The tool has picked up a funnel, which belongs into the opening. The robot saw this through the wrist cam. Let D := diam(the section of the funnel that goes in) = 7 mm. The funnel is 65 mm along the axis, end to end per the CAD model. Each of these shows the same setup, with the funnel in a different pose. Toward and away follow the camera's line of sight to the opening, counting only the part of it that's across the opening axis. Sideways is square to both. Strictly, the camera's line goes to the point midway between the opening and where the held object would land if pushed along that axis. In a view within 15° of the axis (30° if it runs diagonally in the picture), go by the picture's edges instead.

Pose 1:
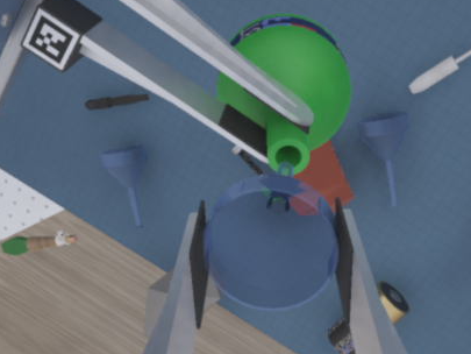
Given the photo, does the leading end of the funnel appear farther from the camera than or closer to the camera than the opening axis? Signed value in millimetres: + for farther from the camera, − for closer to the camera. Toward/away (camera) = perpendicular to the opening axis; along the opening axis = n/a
0
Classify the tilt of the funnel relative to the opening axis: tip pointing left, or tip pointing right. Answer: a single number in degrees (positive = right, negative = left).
5
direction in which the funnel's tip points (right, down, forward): [0.08, -0.44, 0.90]

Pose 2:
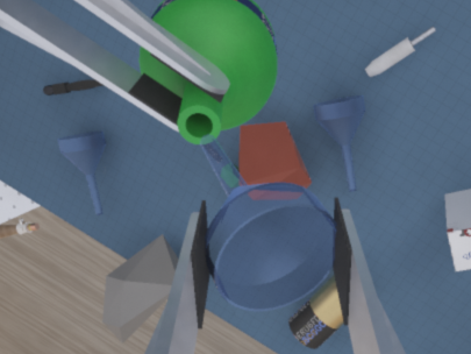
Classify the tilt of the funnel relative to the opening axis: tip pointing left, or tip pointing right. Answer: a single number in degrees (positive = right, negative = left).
-20
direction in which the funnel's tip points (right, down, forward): [-0.37, -0.59, 0.72]

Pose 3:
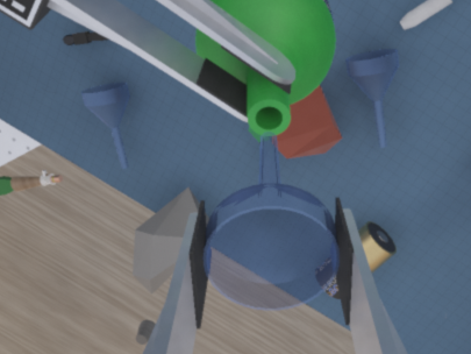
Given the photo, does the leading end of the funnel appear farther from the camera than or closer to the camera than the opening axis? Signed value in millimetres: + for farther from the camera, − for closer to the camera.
2
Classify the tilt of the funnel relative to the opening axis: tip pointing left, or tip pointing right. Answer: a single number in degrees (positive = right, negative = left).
0
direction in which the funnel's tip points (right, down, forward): [-0.02, -0.62, 0.78]

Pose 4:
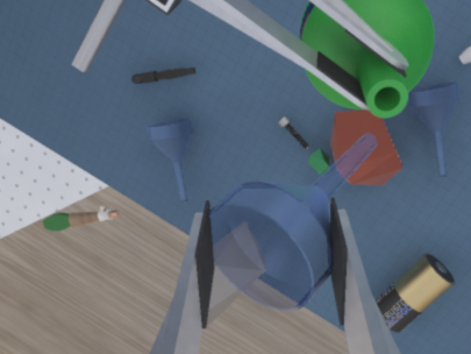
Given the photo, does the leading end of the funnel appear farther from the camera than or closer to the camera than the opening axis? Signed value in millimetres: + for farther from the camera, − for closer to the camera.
-4
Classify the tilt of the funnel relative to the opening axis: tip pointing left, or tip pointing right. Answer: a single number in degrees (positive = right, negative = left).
34
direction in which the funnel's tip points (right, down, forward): [0.55, -0.58, 0.60]

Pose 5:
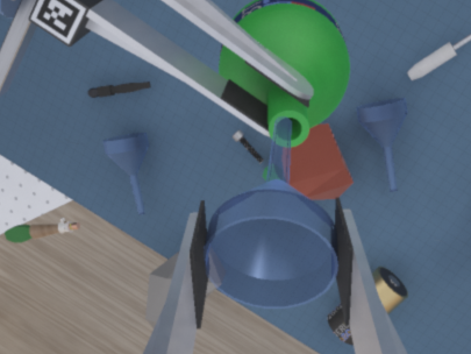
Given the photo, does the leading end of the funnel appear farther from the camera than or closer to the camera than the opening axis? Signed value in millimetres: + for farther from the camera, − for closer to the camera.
-12
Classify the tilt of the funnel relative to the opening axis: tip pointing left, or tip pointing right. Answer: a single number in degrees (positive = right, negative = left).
5
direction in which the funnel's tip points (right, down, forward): [0.06, -0.71, 0.70]

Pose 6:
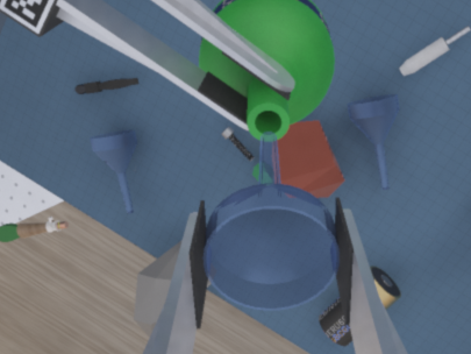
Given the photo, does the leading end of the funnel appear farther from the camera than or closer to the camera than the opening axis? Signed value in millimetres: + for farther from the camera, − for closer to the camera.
0
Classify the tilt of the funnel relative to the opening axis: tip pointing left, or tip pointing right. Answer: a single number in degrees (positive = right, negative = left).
0
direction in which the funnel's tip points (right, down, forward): [-0.02, -0.62, 0.78]

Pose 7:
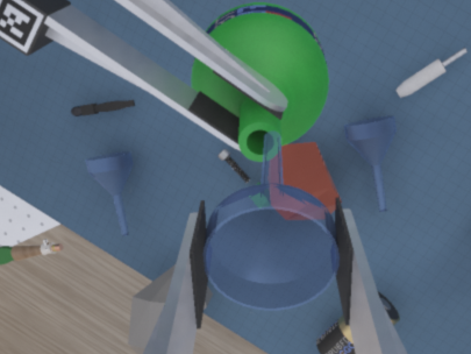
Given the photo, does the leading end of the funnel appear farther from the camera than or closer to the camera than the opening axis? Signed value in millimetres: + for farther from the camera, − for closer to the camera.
-3
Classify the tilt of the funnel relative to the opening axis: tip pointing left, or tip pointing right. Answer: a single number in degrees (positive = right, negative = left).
1
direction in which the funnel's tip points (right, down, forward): [0.00, -0.63, 0.78]

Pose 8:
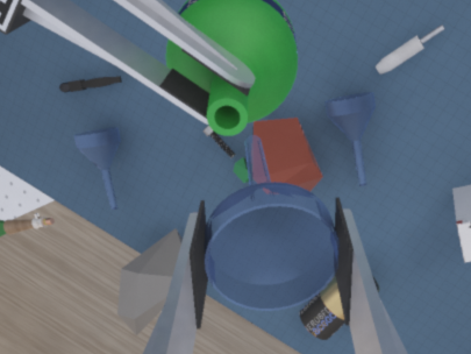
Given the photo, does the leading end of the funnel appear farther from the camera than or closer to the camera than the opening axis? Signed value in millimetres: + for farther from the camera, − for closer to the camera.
-2
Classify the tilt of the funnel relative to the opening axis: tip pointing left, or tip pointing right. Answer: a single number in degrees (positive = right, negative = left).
-5
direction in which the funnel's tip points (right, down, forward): [-0.11, -0.60, 0.79]
